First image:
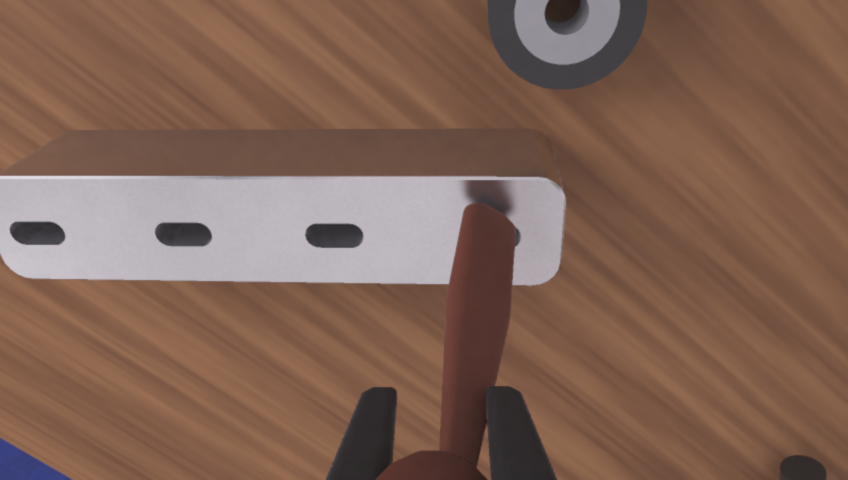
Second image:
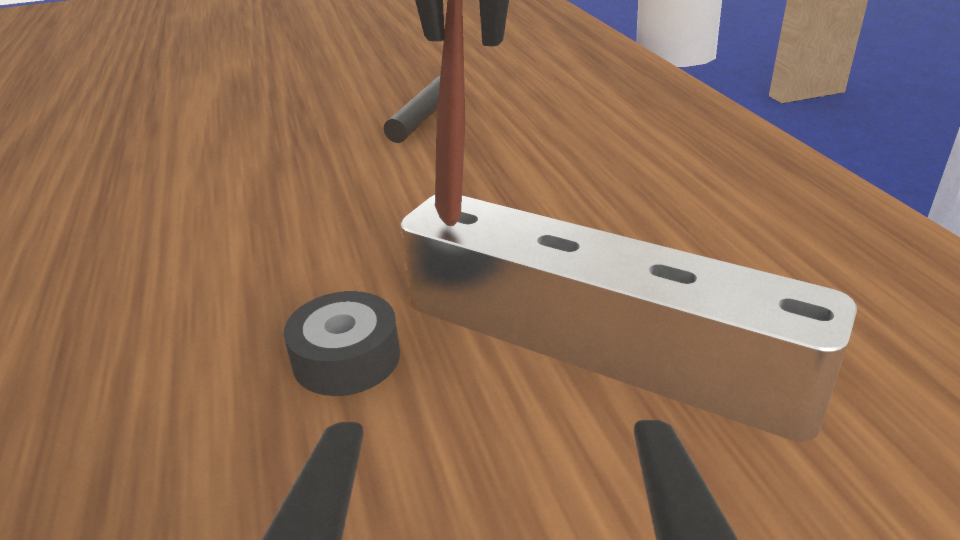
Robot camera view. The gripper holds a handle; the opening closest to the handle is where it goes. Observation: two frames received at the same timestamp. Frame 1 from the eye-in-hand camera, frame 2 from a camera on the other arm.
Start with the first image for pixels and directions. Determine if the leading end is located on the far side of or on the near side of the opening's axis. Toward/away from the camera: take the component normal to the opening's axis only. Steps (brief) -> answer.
The first image: leading end at (490, 213), opening at (490, 237)
The second image: leading end at (447, 220), opening at (458, 216)
Let g be the gap along the axis, d the offset away from the first image's camera, and s the offset to the right in the first image
s ≈ 0.2 mm
In the first image it looks -5.6 mm out along the axis: 0.46 g + 0.89 d = -5.6
In the second image it looks -1.1 mm out along the axis: 0.86 g + 0.43 d + 0.27 s = -1.1
Solving: g = 2.4 mm, d = -7.5 mm
Final answer: Near side
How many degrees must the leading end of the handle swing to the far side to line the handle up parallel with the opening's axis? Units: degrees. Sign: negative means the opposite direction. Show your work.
Leading end at (490, 213)
50 mm back along its center line: (473, 347)
If it were straight, that would be at (493, 333)
The difference has a component of 14.4 px to the far side
At about 4.5 px/mm, that's 14.4 / 4.5 = 3.2 mm
Its back end leans asin(3.2 / 50) = 4° that way, so its leading end points to the near side
Final answer: 4
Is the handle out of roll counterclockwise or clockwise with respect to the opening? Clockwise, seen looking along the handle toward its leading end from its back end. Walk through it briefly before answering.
Across its leading end, its midline runs from (476, 205) to (505, 221)
Matched to the opening, that would run from (473, 213) to (507, 214)
So it's rolled about 31° clockwise
Final answer: Clockwise
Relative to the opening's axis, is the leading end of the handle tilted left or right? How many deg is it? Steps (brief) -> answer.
Leading end at (490, 213)
50 mm back along its center line: (473, 347)
If it were straight, that would be at (493, 333)
The difference has a component of 21.3 px left
At about 5.51 px/mm, that's 21.3 / 5.51 = 3.9 mm
Its back end leans asin(3.9 / 50) = 4° that way, so its leading end points right
Final answer: Right, 4 degrees
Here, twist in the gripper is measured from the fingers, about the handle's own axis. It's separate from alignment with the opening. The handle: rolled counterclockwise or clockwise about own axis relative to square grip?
Clockwise
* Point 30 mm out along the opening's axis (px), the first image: (492, 301)
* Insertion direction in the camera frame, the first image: [0.07, -0.46, 0.88]
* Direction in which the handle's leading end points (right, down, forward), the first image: [0.14, -0.52, 0.84]
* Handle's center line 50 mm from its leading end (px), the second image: (452, 83)
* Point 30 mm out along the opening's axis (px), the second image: (453, 140)
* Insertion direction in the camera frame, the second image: [0.04, 0.82, 0.57]
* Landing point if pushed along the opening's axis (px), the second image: (447, 226)
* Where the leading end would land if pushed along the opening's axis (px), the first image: (490, 209)
